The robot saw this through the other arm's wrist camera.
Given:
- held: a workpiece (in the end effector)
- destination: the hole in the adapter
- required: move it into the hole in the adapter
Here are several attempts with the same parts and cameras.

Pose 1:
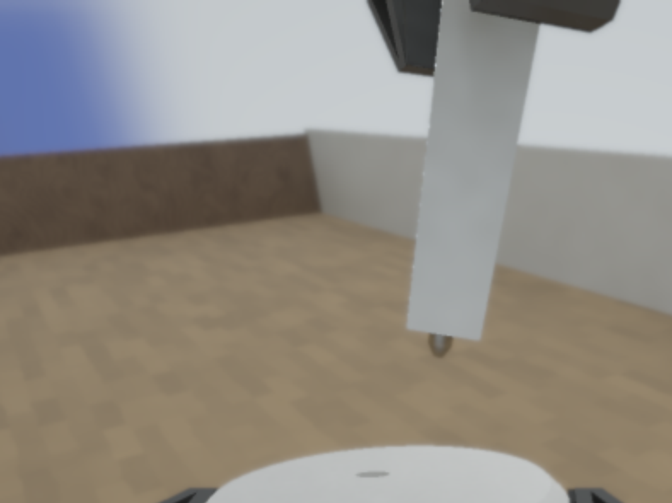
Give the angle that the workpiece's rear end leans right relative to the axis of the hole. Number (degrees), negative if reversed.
9
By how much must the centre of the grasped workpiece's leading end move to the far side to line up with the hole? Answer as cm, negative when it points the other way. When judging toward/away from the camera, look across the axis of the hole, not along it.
-2.80
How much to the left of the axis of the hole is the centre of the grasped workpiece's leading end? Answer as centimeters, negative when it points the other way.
-0.95
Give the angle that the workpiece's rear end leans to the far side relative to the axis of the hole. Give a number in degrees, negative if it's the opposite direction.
-25

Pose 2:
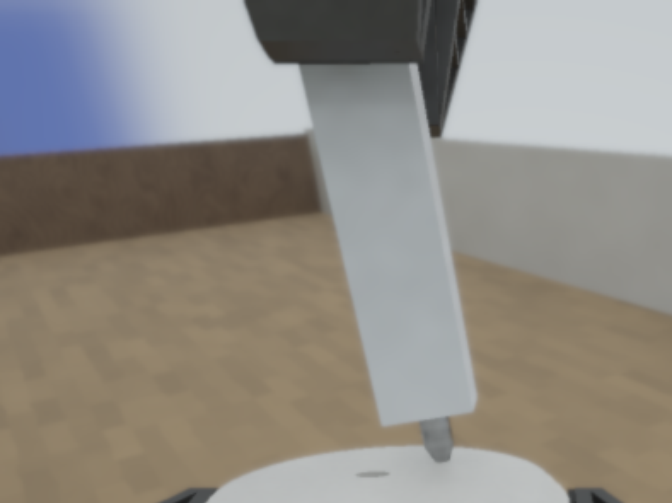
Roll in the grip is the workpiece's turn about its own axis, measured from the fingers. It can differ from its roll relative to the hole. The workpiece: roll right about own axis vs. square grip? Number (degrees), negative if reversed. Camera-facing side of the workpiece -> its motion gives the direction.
-1
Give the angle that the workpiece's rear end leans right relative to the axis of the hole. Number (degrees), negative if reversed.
-8
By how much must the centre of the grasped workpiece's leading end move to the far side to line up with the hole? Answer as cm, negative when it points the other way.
-0.30
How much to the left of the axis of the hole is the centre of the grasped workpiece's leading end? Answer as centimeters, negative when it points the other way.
-0.82
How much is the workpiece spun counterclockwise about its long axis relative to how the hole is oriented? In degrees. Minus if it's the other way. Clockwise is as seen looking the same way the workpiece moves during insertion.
0

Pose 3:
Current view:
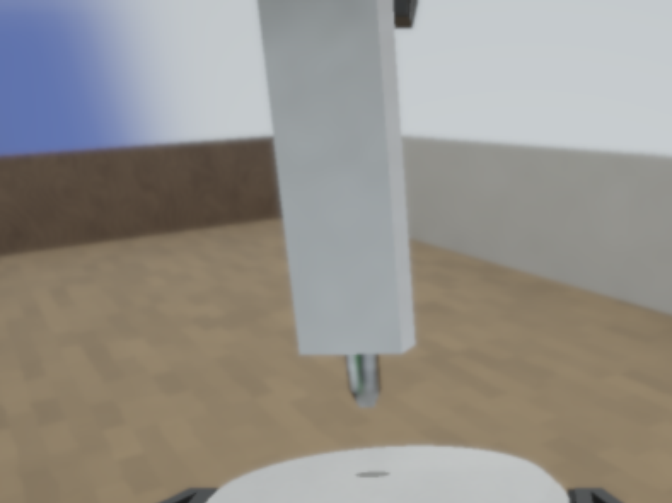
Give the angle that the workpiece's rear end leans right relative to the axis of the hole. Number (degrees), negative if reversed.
0
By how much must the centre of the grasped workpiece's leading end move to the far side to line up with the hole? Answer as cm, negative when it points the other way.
0.00
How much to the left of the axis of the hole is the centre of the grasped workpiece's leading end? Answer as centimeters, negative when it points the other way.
0.00
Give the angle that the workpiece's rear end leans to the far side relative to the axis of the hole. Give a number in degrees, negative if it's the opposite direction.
0
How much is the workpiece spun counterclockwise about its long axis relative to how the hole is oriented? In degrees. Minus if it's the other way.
0

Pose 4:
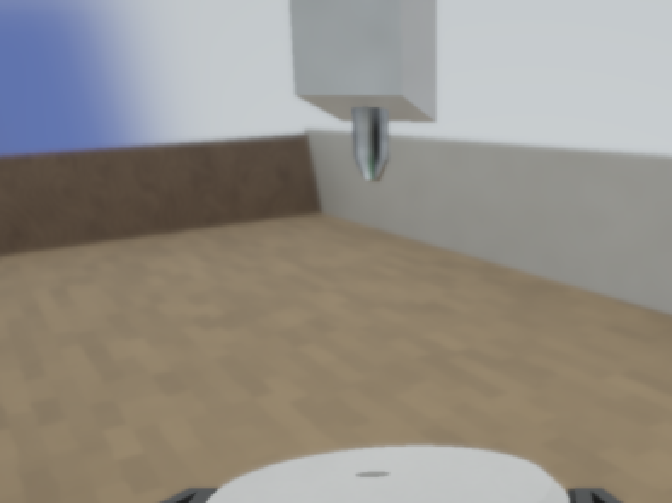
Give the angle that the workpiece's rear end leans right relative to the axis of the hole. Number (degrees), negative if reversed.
3
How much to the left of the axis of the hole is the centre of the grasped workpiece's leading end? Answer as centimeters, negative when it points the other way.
-0.25
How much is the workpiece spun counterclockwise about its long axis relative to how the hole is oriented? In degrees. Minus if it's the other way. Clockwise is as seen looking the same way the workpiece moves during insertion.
-12
